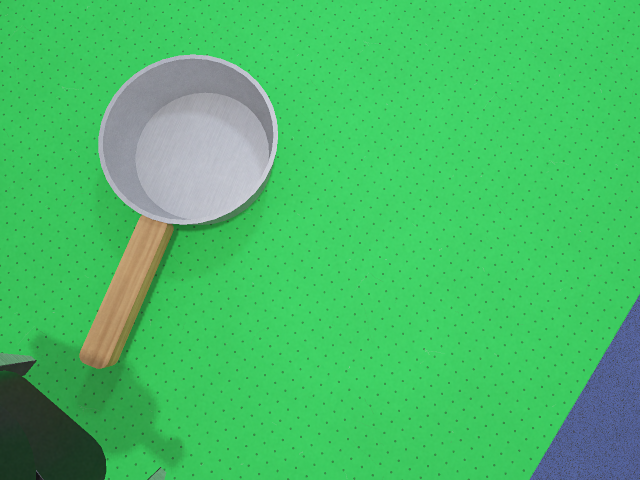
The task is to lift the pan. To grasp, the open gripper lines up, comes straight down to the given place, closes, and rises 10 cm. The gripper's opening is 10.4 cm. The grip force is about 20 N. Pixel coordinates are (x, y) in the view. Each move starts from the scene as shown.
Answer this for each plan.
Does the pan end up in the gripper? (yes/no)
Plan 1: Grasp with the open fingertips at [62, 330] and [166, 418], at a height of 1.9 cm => no
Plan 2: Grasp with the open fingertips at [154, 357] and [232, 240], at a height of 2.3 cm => no
